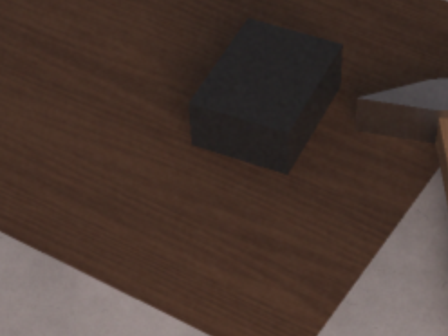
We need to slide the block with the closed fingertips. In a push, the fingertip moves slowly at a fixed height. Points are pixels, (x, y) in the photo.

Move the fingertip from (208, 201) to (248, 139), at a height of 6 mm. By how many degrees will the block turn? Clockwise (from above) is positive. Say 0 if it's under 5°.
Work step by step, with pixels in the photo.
In the photo, it goes mostly up.
The center of mass is at (267, 94). Projected to the push's height, it's at (267, 106).
The push's line passes through the center of mass.
Pushing up, through the center of mass, slides it with almost no turn.
Answer: 0
